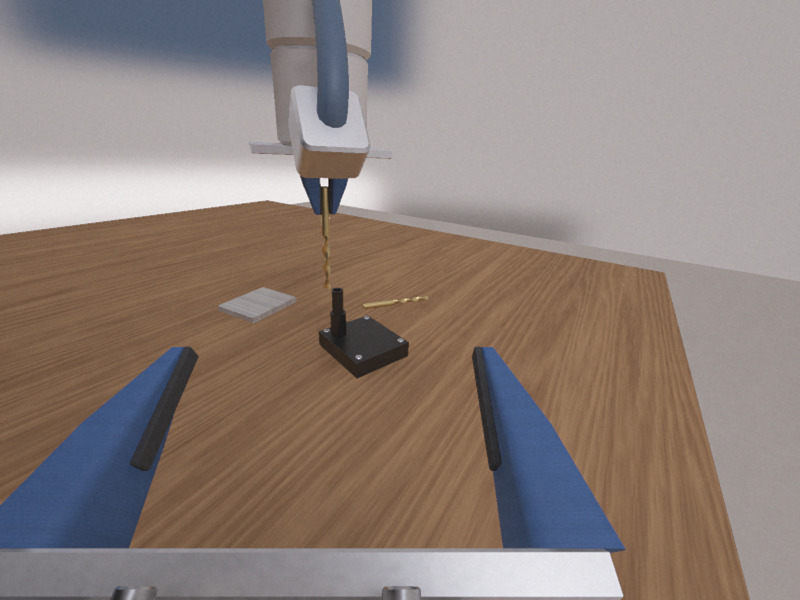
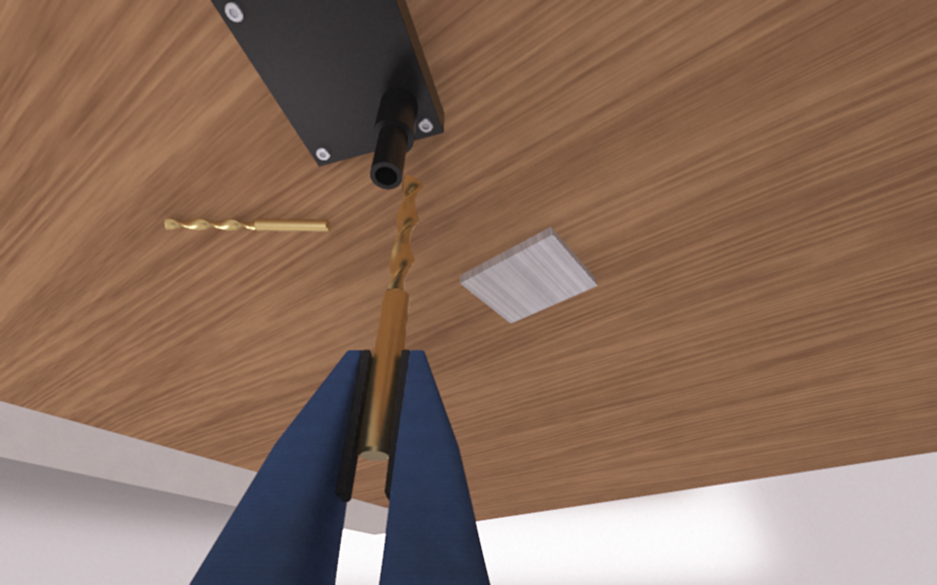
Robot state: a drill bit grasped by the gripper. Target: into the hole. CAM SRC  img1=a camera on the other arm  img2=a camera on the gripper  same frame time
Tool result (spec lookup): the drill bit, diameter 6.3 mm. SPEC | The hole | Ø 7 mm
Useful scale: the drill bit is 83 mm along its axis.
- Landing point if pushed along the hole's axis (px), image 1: (327, 291)
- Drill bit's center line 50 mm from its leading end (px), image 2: (395, 309)
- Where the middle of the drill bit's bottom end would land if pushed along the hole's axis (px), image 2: (414, 174)
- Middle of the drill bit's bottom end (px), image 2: (413, 180)
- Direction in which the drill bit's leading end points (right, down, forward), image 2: [0.00, -0.76, 0.65]
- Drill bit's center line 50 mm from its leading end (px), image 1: (325, 230)
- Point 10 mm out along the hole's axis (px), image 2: (382, 196)
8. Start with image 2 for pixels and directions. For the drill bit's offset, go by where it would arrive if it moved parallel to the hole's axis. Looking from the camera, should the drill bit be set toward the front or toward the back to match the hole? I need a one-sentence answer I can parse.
It should be set toward the back.
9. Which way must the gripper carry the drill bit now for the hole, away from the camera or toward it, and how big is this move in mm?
Away from the camera, 3 mm.
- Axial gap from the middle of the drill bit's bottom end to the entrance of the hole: 3 mm
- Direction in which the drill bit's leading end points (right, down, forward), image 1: [-0.06, 0.90, 0.43]
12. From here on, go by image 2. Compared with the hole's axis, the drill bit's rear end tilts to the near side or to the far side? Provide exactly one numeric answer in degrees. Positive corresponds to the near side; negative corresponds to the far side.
1
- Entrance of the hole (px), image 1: (337, 289)
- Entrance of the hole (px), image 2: (386, 176)
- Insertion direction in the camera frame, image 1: [-0.05, 0.91, 0.42]
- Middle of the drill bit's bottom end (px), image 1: (327, 288)
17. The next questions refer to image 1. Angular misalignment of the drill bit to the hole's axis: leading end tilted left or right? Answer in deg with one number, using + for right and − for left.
-1
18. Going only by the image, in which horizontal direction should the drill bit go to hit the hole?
Rightward
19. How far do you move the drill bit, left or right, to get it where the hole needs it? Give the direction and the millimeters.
8 mm right
